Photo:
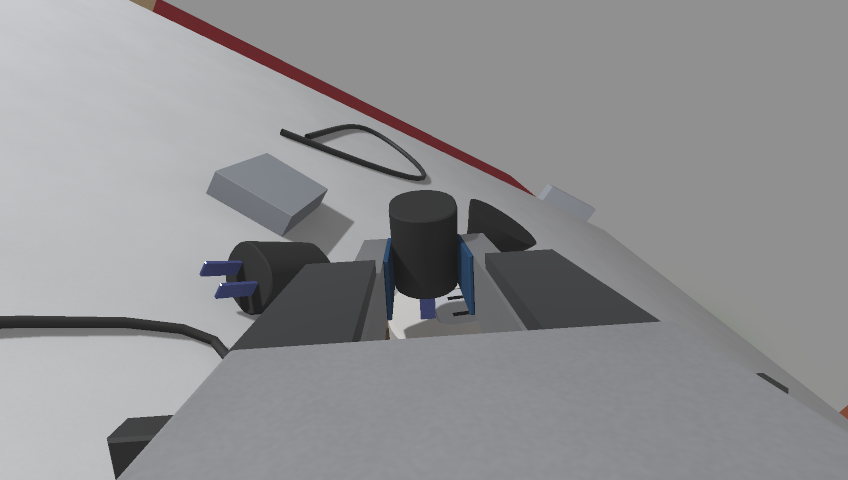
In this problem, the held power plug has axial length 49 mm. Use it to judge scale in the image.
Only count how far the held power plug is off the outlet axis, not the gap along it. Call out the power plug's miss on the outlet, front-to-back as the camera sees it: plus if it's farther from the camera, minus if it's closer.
-13.0 mm

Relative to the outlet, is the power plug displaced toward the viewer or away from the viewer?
Toward the viewer

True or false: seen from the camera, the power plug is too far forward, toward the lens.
True

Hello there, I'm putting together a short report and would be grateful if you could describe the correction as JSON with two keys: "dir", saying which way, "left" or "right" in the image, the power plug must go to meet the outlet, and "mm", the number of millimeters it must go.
{"dir": "right", "mm": 13.8}

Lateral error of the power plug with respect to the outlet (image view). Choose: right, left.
Left

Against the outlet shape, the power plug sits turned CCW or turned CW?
CW

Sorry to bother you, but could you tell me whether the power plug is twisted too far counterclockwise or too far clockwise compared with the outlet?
Clockwise

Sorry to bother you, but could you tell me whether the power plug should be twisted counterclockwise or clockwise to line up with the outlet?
Counterclockwise
